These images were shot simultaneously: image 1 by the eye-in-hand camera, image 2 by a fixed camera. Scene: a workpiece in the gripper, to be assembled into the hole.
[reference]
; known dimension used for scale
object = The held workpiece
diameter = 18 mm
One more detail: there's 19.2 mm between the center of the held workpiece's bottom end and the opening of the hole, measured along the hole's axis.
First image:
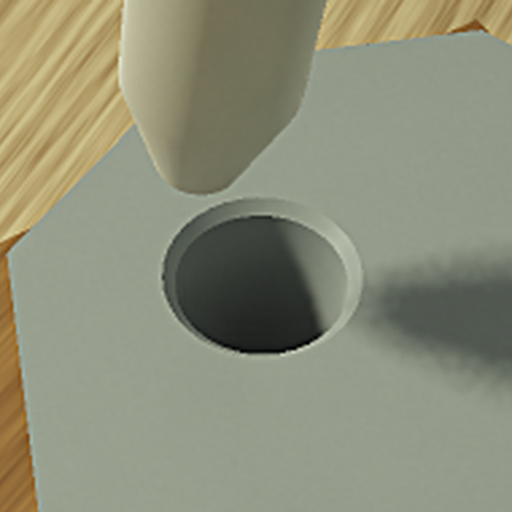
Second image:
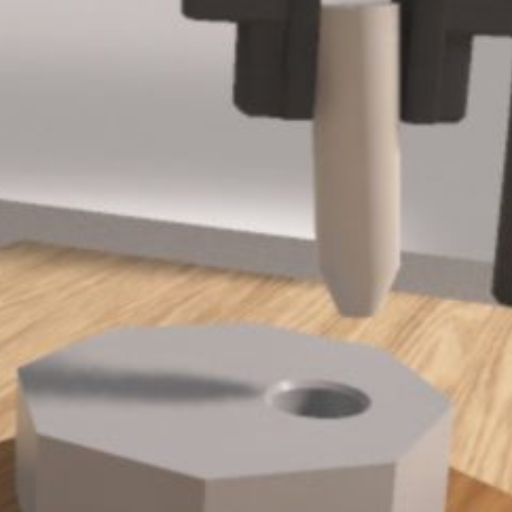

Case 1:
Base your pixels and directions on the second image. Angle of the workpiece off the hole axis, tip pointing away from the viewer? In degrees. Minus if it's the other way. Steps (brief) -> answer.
If it were straight, the workpiece would be seen about 74° from end-on
It's seen about 72° from end-on
Its rear end leans 74 - 72 = 2° toward the viewer, so its tip points away from the viewer
=> 2
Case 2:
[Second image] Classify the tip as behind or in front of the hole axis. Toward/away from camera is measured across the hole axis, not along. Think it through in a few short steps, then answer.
The second image: tip at (358, 311), hole at (317, 398)
The first image: tip at (197, 162), hole at (262, 275)
Let g be the gap along the axis, d the offset away from the second image's camera, and s the offset to the right in the second image
s ≈ 7.4 mm
In the second image it looks 19.0 mm out along the axis: 0.94 g + 0.35 d - 0.01 s = 19.0
In the first image it looks 10.7 mm out along the axis: 0.64 g - 0.76 d + 0.11 s = 10.7
Solving: g = 19.1 mm, d = 3.1 mm
=> behind
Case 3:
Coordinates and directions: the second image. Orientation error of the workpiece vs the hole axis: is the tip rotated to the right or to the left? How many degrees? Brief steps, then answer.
Tip at (358, 311)
50 mm back along its center line: (354, 78)
If it were straight, that would be at (376, 78)
The difference has a component of 22.2 px to the left
At about 4.9 px/mm, that's 22.2 / 4.9 = 4.5 mm
Its rear end leans asin(4.5 / 50) = 5° that way, so its tip points to the right
=> right, 5°
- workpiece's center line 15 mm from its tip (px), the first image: (217, 42)
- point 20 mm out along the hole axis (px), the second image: (323, 309)
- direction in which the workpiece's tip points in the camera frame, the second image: [0.04, 0.97, 0.24]
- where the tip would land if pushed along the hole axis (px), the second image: (352, 395)
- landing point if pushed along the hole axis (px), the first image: (193, 283)
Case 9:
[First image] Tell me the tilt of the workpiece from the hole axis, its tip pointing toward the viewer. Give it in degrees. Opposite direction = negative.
1
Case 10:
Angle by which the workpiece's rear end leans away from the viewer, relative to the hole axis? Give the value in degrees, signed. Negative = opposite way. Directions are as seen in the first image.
1
